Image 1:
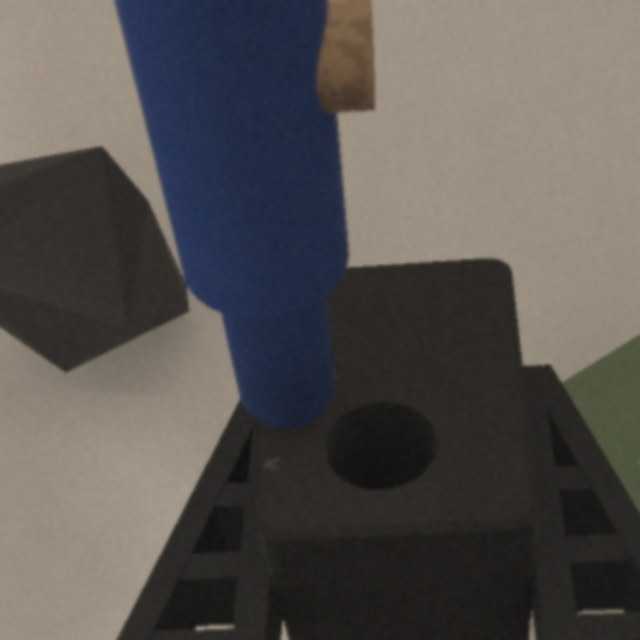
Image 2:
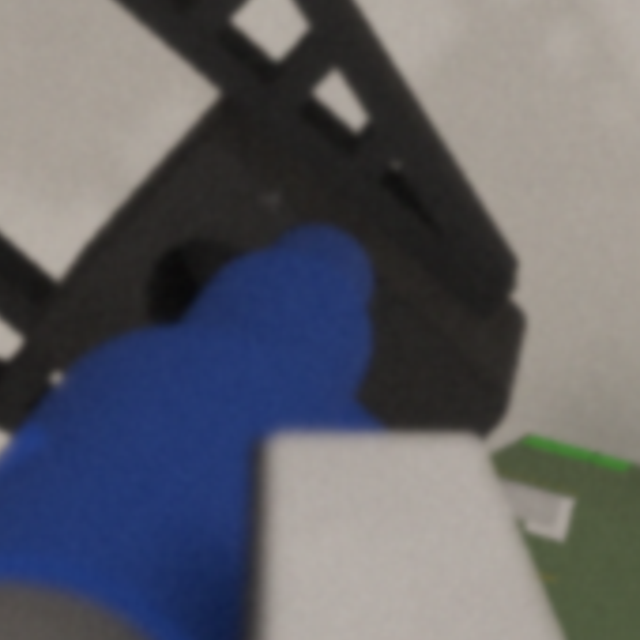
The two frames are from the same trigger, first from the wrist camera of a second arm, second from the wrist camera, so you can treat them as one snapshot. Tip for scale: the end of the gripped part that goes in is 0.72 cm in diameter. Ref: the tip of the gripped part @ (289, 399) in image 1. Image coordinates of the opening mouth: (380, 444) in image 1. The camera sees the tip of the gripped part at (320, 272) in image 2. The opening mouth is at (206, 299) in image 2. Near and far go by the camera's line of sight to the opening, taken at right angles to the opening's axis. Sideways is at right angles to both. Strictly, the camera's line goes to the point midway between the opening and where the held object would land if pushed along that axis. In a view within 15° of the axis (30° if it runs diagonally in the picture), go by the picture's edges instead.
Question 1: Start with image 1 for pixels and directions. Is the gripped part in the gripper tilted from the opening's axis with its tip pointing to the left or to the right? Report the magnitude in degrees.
Left, 1°
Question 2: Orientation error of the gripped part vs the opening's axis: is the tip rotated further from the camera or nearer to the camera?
Further
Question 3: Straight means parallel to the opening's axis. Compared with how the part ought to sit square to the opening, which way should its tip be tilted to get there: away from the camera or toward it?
Toward it
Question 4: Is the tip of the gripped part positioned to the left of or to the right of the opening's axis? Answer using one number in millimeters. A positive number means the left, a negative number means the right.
6.1
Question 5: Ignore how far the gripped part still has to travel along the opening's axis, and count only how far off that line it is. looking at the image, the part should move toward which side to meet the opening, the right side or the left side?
the right side
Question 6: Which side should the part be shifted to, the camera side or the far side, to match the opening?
The camera side, 5.0 mm.
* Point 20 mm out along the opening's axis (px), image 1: (356, 227)
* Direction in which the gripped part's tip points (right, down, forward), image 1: [0.07, 0.57, 0.82]
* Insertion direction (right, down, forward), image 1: [0.10, 0.59, 0.80]
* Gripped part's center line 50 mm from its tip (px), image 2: (157, 545)
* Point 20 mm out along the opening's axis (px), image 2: (153, 393)
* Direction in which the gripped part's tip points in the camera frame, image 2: [0.17, -0.36, 0.92]
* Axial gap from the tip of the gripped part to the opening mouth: 0.8 mm
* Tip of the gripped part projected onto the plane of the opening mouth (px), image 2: (322, 269)
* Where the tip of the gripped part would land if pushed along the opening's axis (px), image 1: (290, 406)
